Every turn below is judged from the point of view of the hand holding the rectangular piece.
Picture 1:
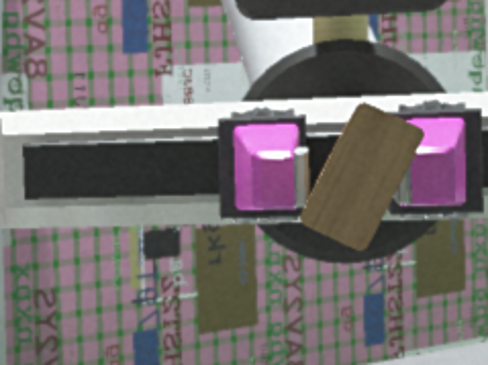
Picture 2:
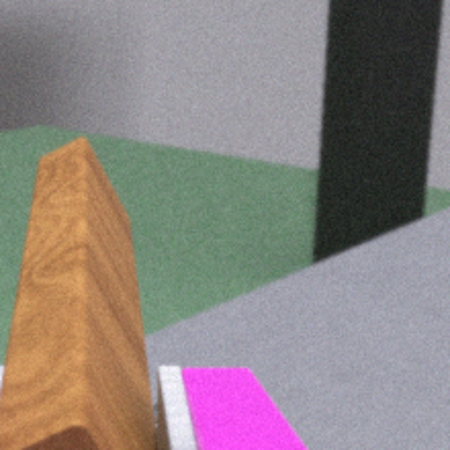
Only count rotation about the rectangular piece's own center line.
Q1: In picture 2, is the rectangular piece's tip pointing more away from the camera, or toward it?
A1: away
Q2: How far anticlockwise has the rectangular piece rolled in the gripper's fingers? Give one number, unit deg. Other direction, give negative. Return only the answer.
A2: 28
